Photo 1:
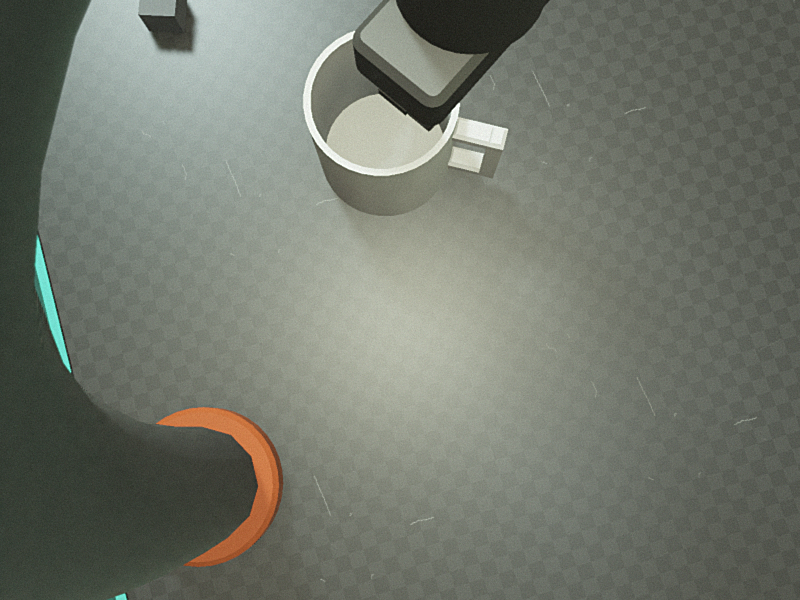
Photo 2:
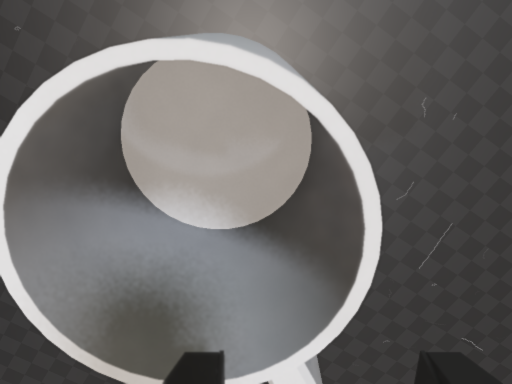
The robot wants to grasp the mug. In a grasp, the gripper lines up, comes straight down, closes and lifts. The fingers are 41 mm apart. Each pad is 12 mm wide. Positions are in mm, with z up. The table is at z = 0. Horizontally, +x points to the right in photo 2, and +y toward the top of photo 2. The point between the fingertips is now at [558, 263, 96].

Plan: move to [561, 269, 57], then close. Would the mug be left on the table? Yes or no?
No

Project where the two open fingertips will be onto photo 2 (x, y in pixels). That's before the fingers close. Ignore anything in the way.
[241, 252] and [379, 253]

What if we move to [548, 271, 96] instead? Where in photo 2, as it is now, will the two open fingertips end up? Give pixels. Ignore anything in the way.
[174, 339] and [372, 339]

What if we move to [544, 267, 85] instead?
[166, 323] and [341, 324]

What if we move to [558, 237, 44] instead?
[235, 314] and [351, 314]

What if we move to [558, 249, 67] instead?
[231, 331] and [372, 331]

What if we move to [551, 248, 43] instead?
[214, 286] and [333, 287]

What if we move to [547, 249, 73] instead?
[190, 346] and [338, 346]
